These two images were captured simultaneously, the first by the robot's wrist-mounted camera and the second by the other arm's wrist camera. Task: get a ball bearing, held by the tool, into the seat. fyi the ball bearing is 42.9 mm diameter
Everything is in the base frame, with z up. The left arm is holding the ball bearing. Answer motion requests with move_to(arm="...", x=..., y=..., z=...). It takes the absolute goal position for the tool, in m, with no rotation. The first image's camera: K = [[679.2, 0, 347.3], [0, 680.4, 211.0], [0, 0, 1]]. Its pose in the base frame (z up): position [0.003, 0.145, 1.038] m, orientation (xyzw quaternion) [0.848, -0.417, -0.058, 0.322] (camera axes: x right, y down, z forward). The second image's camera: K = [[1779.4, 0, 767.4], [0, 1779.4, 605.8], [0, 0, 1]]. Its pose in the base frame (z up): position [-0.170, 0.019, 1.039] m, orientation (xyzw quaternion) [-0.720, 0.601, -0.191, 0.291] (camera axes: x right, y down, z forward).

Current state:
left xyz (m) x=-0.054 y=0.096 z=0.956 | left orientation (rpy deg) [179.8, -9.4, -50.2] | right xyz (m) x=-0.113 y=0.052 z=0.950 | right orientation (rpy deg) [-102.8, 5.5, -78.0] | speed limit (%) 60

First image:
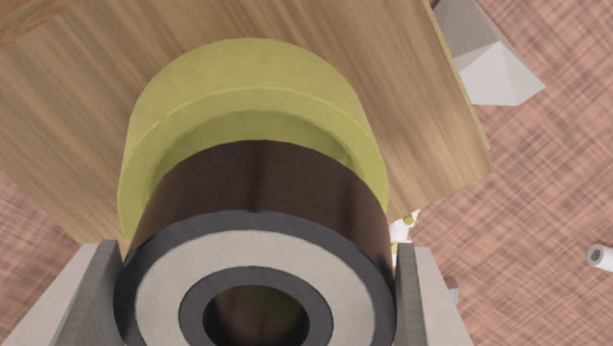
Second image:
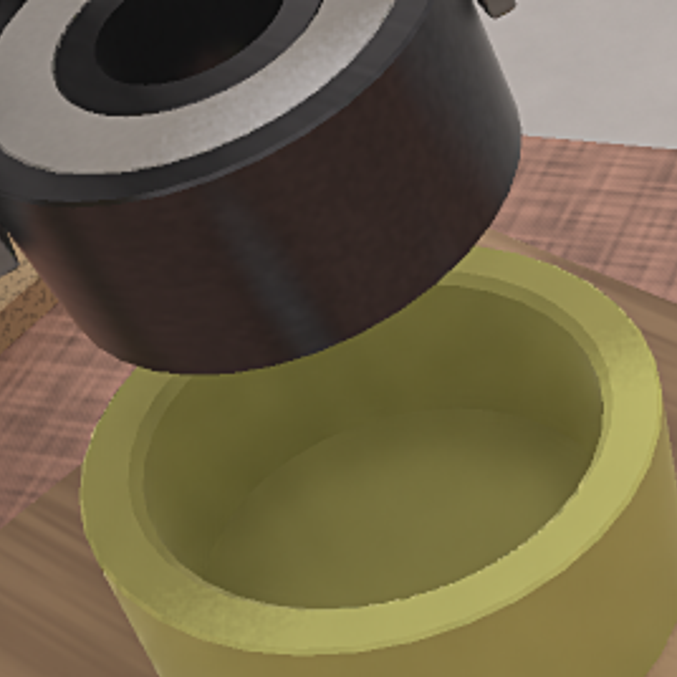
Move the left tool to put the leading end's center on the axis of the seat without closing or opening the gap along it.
move_to(arm="left", x=-0.060, y=0.092, z=0.956)
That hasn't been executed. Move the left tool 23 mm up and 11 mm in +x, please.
move_to(arm="left", x=-0.043, y=0.096, z=0.979)
